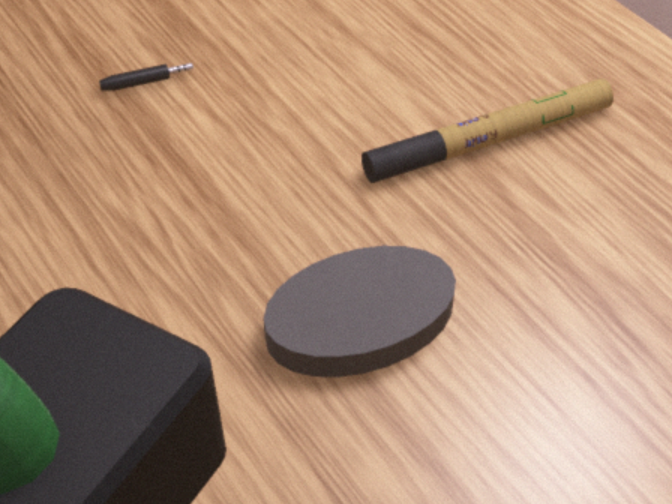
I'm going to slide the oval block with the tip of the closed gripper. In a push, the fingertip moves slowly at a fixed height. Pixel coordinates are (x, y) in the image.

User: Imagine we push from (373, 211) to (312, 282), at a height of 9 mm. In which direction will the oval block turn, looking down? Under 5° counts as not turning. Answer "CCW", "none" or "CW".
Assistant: CCW
